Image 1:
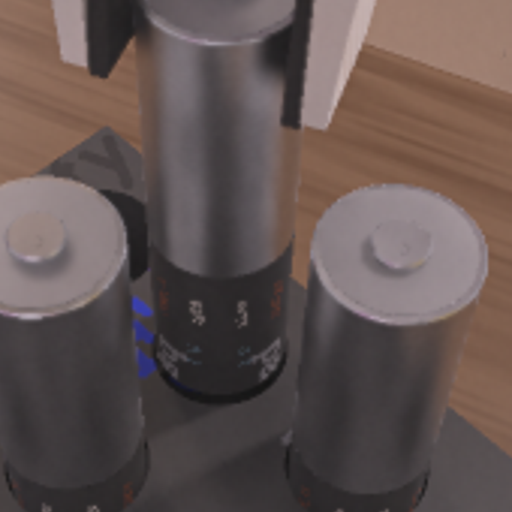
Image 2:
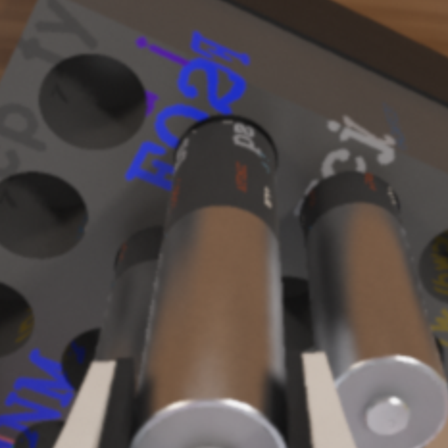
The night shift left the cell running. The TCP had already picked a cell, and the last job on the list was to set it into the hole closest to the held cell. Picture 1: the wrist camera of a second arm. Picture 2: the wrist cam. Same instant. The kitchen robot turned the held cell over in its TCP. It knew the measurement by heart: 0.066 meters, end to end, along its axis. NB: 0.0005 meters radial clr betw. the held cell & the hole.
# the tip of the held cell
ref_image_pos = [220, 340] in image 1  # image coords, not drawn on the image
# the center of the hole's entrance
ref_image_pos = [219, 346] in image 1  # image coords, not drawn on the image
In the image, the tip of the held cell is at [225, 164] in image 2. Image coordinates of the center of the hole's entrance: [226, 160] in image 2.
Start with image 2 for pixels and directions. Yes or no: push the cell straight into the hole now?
Yes. It's lined up and straight, so push it straight in.
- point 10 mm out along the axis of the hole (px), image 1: [220, 306]
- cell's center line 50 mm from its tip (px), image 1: [222, 85]
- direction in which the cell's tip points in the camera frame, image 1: [-0.02, 0.54, 0.84]
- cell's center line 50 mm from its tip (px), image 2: [213, 366]
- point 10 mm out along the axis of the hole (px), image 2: [224, 190]
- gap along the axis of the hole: 2 mm
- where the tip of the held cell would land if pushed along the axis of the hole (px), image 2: [226, 160]
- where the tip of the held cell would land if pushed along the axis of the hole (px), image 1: [220, 346]
